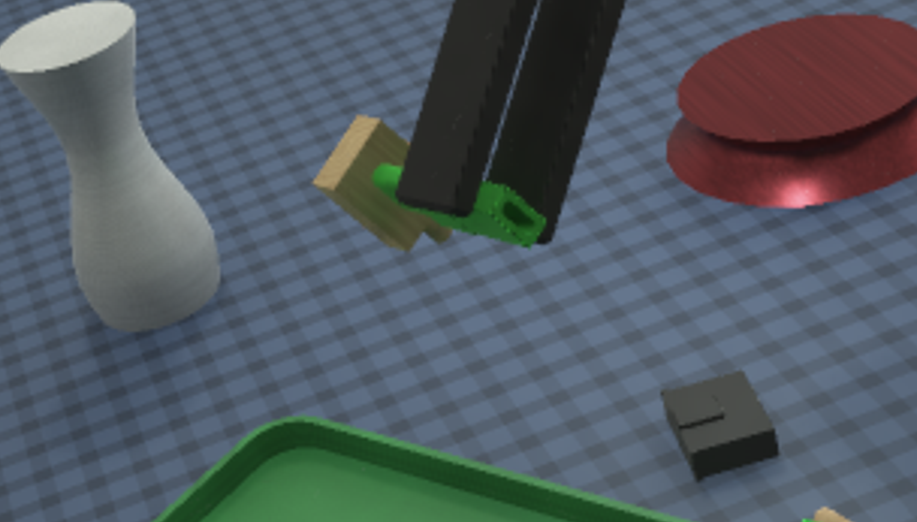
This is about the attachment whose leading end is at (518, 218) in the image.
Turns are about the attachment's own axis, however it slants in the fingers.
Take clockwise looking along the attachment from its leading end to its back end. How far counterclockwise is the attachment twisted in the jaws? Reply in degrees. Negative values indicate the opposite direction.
-18
